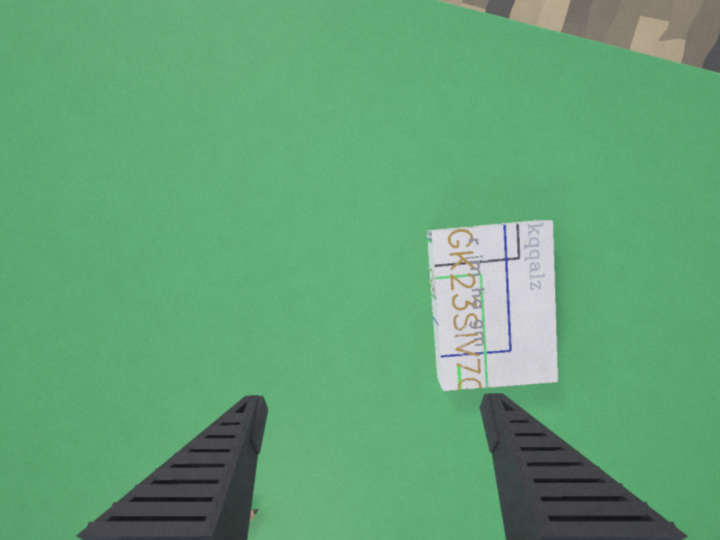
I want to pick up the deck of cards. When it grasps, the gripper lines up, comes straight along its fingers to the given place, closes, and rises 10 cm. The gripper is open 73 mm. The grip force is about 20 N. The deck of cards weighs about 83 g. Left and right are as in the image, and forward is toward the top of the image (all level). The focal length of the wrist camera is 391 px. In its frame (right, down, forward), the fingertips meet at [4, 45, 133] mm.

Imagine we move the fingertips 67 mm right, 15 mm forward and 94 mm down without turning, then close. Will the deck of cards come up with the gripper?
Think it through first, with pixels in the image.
Open fingertips: [425, 302] and [554, 300]
Their height above the table: 9 mm
Way in: clear.
The fingers overlap it by 14 mm from their tips.
Width at the pads: 64 mm
Once gripped, the pads press on it about 5° from head-on.
Weight: about 83 g
Center of mass: [491, 304]
The pads can hold that.
Answer: Yes
